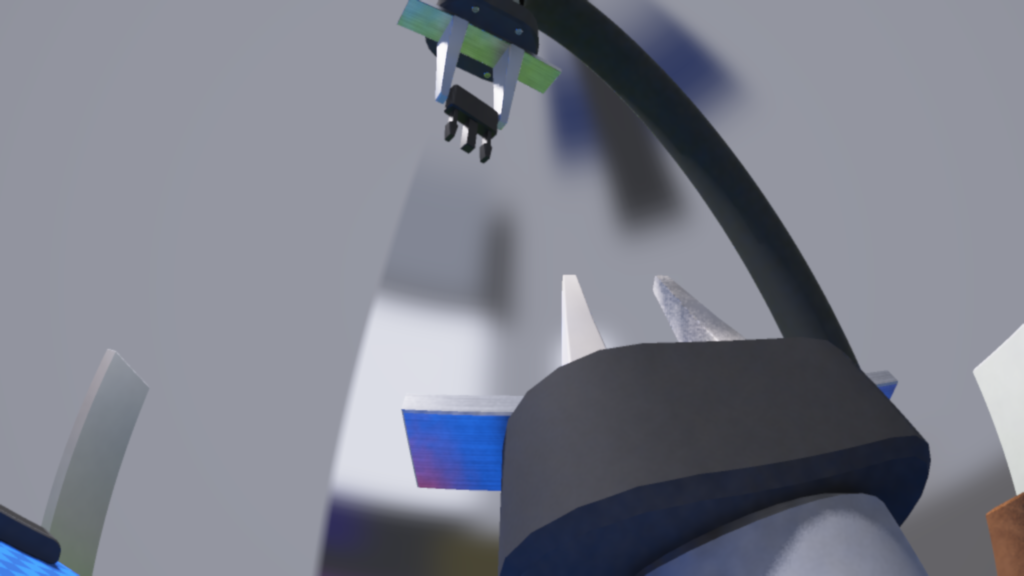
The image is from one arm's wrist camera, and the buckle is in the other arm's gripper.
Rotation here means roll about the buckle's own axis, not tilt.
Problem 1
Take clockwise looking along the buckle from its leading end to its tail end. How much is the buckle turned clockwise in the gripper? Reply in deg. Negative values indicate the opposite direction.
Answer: 10
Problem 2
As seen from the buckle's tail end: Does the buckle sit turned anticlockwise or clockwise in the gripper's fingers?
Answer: anticlockwise
